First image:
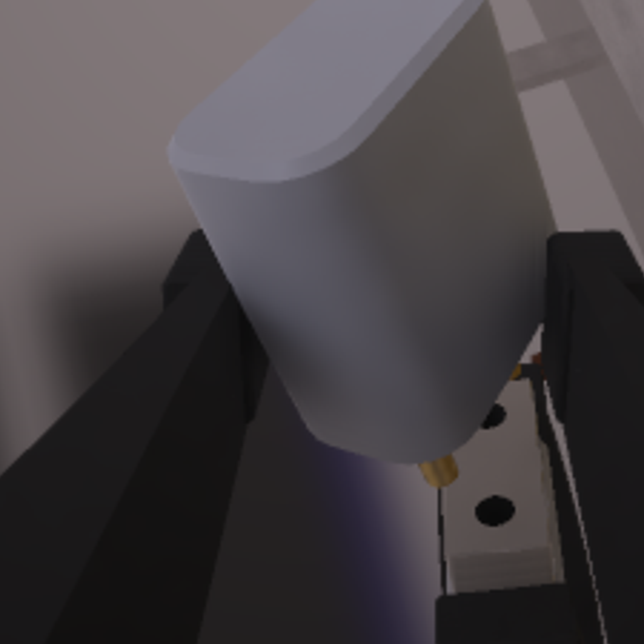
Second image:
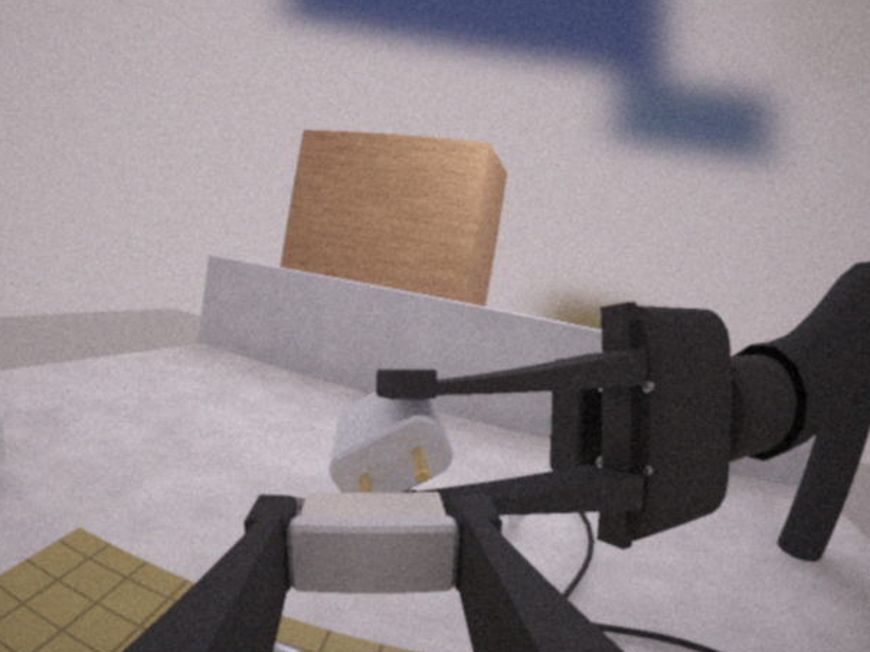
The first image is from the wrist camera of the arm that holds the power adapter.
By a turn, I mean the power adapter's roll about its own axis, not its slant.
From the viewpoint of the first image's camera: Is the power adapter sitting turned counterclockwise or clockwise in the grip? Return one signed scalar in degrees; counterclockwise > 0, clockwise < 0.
-30
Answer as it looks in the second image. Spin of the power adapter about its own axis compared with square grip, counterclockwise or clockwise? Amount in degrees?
Counterclockwise, 30°
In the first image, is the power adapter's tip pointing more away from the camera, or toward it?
Away
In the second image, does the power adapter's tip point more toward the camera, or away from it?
Toward
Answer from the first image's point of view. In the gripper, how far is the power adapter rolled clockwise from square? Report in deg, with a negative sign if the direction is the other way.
30
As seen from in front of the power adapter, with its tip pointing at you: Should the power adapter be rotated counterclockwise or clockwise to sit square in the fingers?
Clockwise
